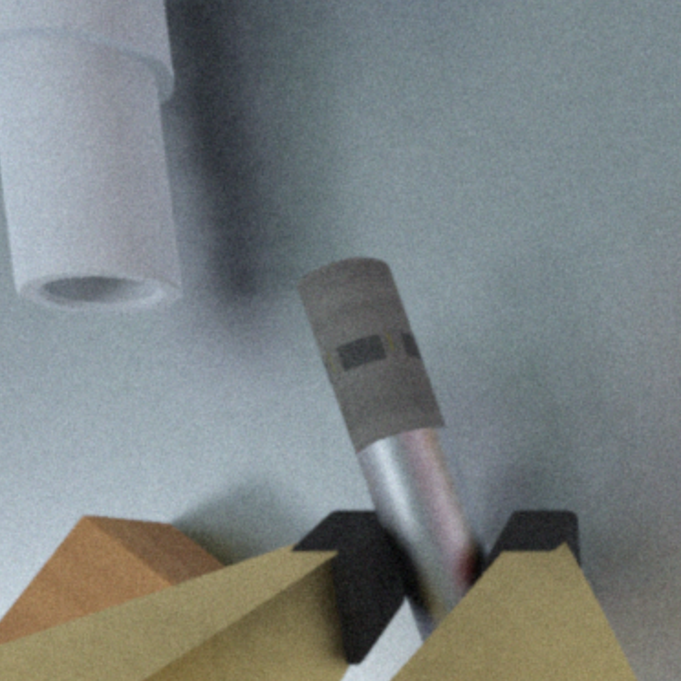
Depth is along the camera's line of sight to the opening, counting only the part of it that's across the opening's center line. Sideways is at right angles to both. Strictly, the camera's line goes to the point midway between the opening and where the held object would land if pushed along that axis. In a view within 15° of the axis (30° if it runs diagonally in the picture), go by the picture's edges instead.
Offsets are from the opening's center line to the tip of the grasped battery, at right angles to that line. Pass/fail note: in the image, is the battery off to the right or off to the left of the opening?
Off to the right

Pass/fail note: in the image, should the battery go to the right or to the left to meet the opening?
To the left

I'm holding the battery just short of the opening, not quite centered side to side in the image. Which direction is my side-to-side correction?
Leftward.

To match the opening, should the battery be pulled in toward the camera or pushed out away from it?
Pushed out

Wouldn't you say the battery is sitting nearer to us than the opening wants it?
Yes

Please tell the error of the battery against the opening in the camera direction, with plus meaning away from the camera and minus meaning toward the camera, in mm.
-16 mm

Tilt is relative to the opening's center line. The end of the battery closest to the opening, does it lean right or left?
It leans left.

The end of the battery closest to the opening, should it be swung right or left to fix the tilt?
It should be swung right.

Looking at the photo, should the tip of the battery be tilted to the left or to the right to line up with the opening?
To the right.
